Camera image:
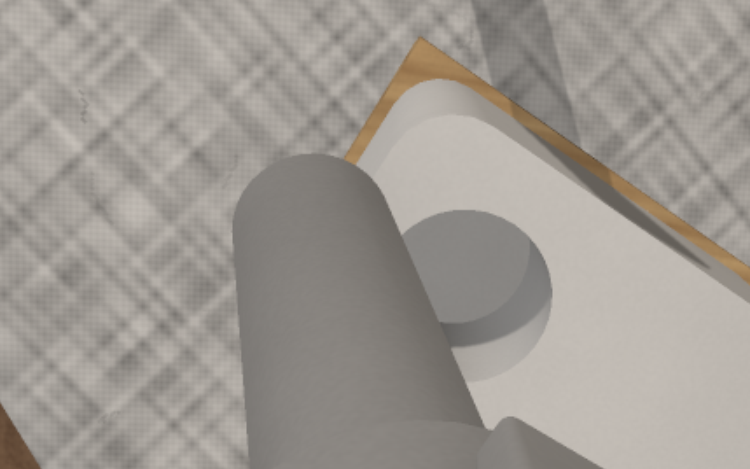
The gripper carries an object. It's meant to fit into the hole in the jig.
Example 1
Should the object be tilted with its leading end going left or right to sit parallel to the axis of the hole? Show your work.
Leading end at (311, 227)
50 mm back along its center line: (354, 397)
If it were straight, that would be at (275, 334)
The difference has a component of 75.4 px right
At about 10.29 px/mm, that's 75.4 / 10.29 = 7.3 mm
Its back end leans asin(7.3 / 50) = 8° that way, so its leading end points left
Final answer: Right
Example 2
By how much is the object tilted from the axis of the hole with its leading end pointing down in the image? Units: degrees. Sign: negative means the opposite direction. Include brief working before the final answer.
Leading end at (311, 227)
50 mm back along its center line: (354, 397)
If it were straight, that would be at (275, 334)
The difference has a component of 67.2 px down in the image
At about 9.77 px/mm, that's 67.2 / 9.77 = 6.9 mm
Its back end leans asin(6.9 / 50) = 8° that way, so its leading end points up in the image
Final answer: -8
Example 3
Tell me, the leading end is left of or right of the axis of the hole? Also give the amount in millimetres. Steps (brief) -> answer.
Leading end at (311, 227), hole at (463, 298)
Gap along the axis ≈ 2.9 mm
Pushed straight in, it lands at (313, 222)
Its miss has a component of 149.0 px left
Scale that way ≈ 7.14 px/mm
Offset = 149.0 / 7.14 = 20.9 mm
Final answer: 20.9 mm left
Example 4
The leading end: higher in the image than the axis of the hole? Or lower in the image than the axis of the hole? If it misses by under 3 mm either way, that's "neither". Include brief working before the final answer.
Leading end at (311, 227), hole at (463, 298)
Gap along the axis ≈ 2.9 mm
Pushed straight in, it lands at (313, 222)
Its miss has a component of 76.8 px up in the image
Scale that way ≈ 7.03 px/mm
Offset = 76.8 / 7.03 = 10.9 mm
Final answer: Higher
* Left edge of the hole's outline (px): (374, 299)
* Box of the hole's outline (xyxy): [374, 210, 552, 382]
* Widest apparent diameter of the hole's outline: 178 px
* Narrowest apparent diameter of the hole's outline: 171 px
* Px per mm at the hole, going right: 7.0
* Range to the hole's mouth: 16.6 cm
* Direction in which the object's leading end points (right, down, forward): [-0.18, -0.49, 0.86]
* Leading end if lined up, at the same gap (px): (464, 304)
